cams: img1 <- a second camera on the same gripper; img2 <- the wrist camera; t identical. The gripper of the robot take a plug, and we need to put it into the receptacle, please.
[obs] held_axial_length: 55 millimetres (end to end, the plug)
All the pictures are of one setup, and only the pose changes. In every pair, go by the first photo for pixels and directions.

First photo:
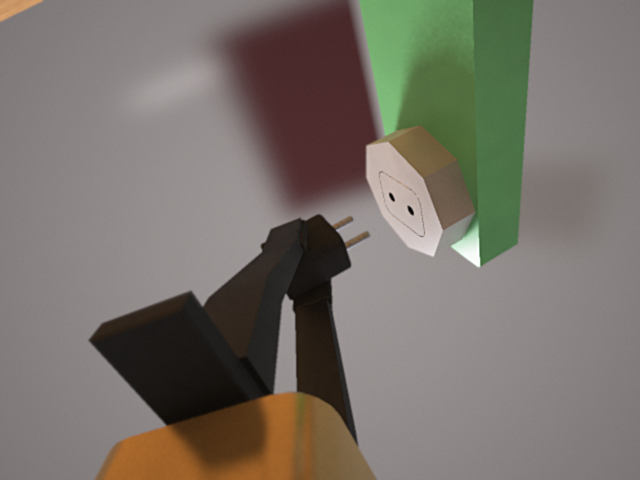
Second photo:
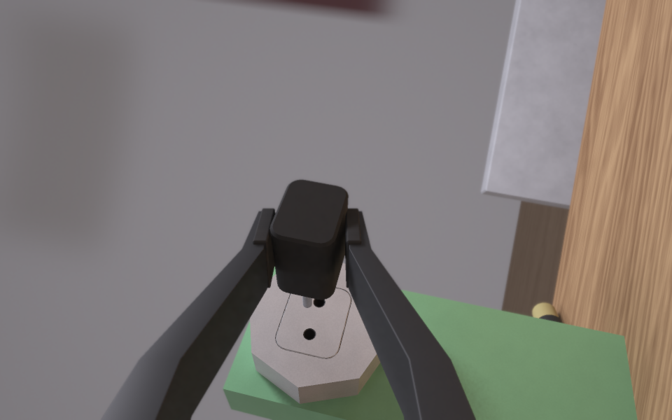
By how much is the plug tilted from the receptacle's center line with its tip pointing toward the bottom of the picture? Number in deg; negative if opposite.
0
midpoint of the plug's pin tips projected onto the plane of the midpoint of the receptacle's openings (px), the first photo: (400, 203)
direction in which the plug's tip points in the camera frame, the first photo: [0.87, -0.47, 0.17]

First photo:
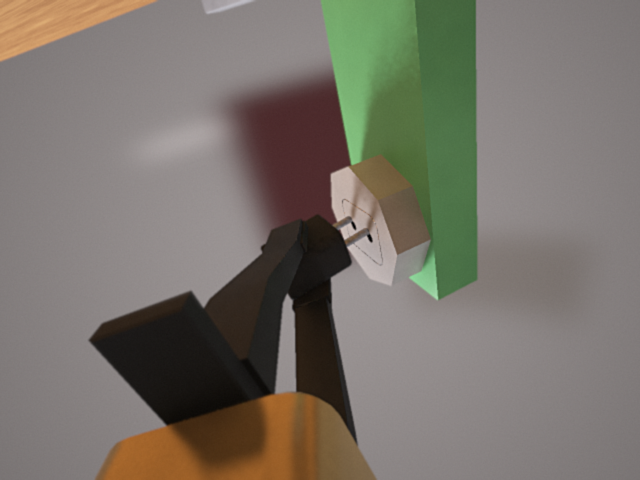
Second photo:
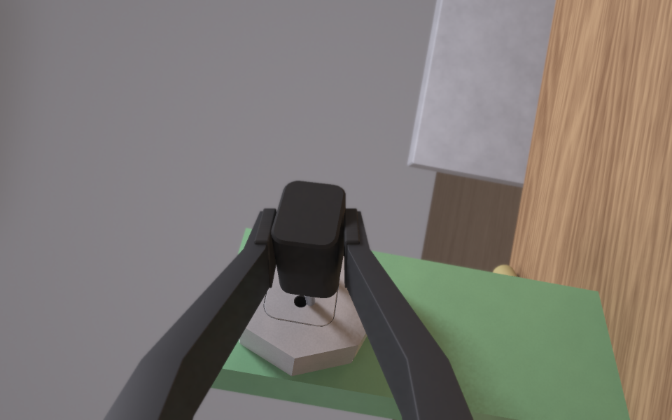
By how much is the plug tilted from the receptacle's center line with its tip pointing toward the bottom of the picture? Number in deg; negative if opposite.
-7
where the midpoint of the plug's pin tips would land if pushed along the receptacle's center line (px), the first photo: (359, 223)
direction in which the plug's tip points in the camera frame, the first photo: [0.85, -0.50, 0.20]
